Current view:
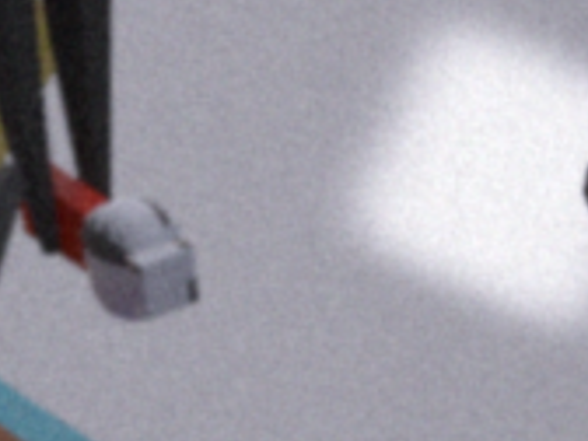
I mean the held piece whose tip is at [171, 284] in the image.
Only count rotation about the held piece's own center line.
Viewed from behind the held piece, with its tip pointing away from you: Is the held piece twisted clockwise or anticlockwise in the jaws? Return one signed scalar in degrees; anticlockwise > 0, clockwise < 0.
-10
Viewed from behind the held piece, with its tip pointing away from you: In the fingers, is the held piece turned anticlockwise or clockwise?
Clockwise
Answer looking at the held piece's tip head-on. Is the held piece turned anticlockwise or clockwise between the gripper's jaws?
Anticlockwise
